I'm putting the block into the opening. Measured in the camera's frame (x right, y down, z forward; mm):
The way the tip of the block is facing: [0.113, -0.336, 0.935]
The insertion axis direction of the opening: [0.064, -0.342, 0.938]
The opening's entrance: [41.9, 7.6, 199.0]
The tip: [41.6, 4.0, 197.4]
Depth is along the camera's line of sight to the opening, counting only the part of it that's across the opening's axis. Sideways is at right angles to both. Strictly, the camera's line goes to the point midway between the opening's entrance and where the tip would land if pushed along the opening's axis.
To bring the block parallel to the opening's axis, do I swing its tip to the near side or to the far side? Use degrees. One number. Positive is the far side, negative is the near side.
-1
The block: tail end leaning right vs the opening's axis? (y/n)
No
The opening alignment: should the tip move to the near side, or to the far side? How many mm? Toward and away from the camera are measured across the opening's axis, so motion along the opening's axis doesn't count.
Far side, 3.8 mm
